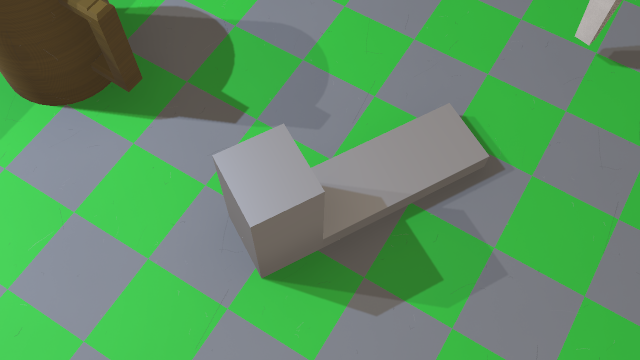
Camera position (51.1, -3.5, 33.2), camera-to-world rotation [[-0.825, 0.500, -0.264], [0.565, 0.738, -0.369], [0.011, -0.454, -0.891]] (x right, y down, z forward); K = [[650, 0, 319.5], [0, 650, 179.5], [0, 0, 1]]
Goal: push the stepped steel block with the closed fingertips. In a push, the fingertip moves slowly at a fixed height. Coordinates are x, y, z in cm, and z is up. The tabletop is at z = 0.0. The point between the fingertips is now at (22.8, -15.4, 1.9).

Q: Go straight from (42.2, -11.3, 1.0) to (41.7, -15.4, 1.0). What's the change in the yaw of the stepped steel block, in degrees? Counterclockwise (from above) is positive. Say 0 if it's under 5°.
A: 17
